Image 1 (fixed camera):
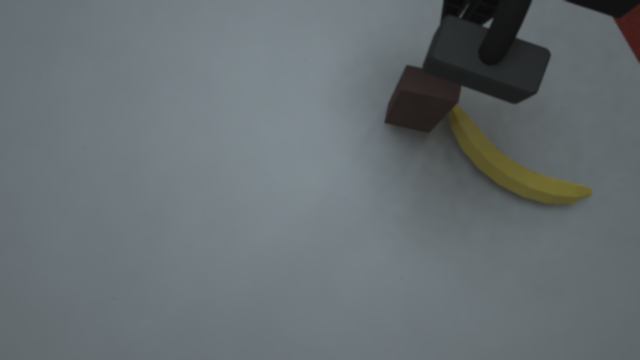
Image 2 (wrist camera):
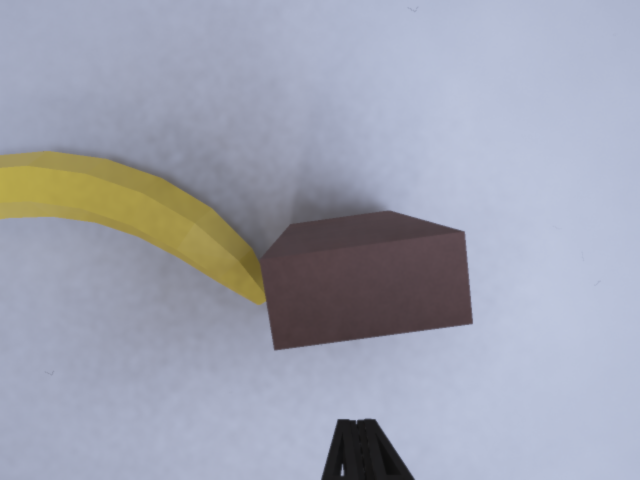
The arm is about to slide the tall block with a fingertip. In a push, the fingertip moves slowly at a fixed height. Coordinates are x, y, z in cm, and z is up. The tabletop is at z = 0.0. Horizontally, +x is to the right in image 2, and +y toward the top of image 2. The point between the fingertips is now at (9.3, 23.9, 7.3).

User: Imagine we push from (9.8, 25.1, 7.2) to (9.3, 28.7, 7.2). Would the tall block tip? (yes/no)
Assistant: yes
